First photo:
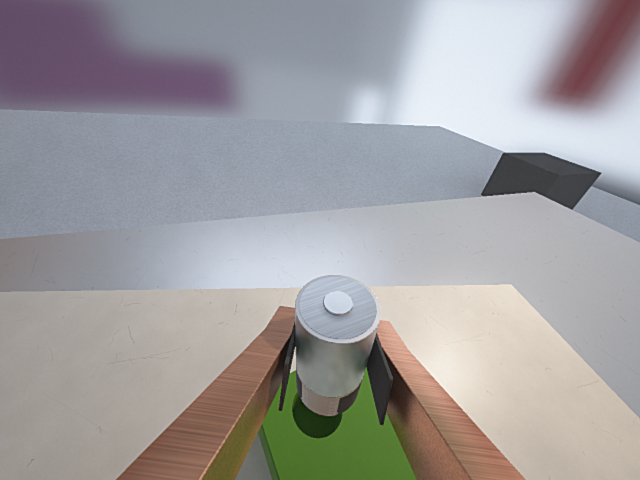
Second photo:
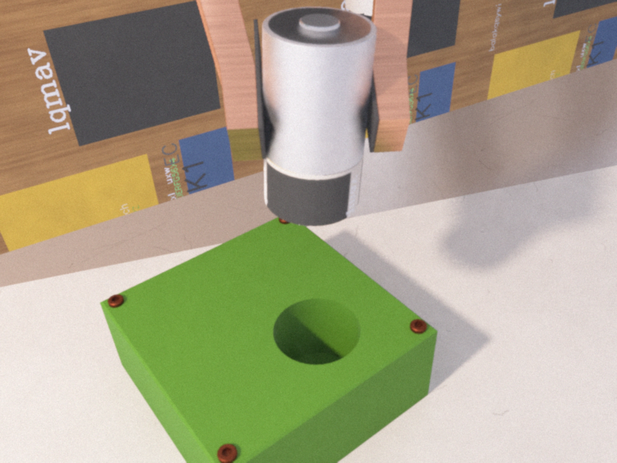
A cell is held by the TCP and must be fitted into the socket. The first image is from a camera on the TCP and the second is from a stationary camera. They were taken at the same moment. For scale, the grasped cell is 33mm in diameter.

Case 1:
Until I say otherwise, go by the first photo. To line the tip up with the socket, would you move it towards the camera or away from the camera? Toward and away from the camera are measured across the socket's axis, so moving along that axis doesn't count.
Away

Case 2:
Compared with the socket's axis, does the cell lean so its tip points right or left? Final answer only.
Right
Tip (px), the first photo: [327, 380]
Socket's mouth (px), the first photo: [317, 407]
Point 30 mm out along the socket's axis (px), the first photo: [322, 387]
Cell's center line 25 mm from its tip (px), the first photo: [331, 354]
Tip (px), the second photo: [311, 198]
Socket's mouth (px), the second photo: [316, 329]
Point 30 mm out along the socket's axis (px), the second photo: [314, 274]
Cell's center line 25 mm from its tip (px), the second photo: [314, 135]
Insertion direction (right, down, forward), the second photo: [0.03, 0.78, 0.63]
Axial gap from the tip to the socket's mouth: 58 mm
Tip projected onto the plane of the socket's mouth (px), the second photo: [315, 313]
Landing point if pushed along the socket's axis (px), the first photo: [316, 422]
